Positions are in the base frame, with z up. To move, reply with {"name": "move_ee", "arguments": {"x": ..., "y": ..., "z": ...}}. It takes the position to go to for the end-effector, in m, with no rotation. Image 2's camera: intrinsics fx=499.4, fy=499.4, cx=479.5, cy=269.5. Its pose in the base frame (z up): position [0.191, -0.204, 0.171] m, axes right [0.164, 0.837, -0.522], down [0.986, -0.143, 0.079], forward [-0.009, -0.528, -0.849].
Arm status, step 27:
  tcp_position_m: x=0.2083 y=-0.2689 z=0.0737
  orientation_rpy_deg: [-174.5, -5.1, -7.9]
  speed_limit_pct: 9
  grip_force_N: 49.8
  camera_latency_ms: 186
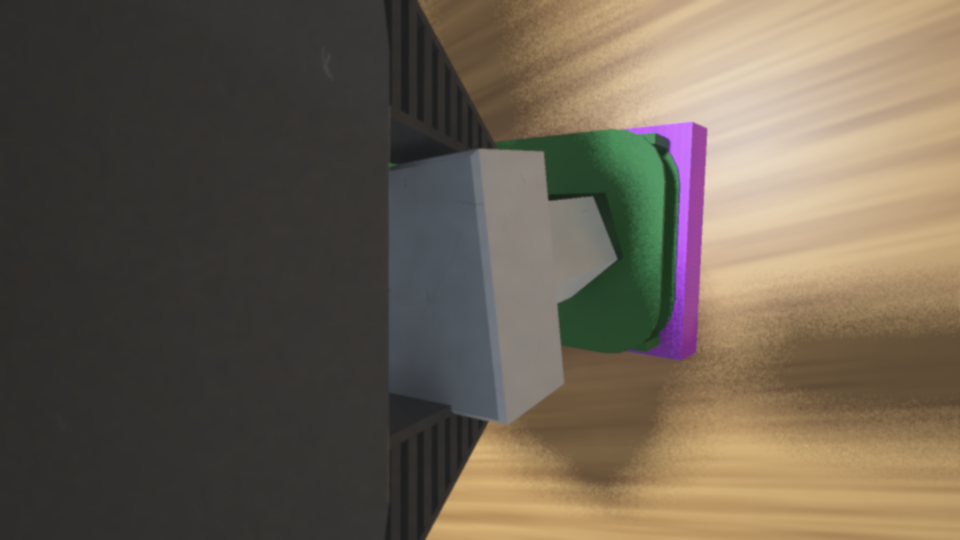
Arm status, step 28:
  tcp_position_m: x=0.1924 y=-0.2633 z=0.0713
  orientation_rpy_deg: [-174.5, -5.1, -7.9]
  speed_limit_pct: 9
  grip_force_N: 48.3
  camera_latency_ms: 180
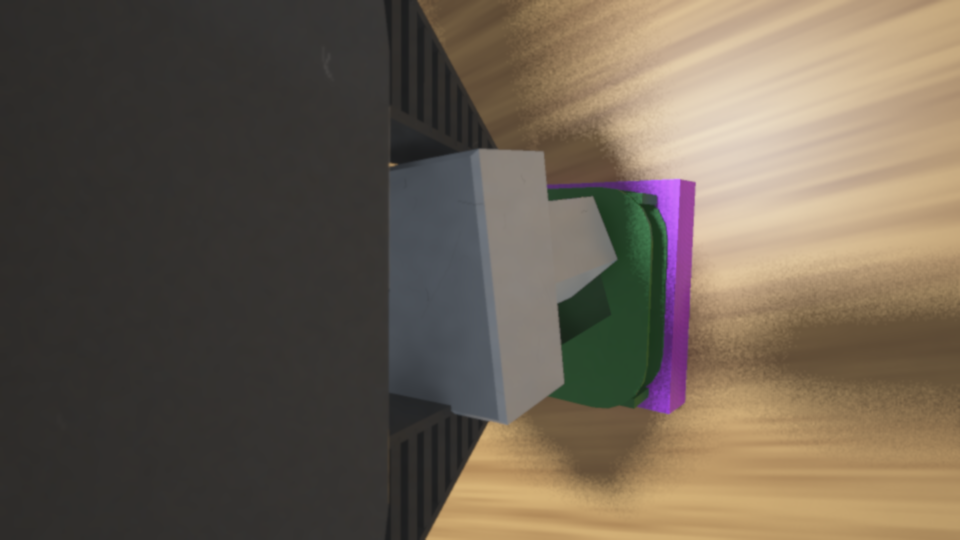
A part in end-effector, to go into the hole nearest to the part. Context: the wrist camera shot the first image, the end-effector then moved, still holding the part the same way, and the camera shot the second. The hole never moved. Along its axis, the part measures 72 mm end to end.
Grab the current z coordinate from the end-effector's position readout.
0.0713 m

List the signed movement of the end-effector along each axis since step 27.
x=-0.0159 y=0.0056 z=-0.0024
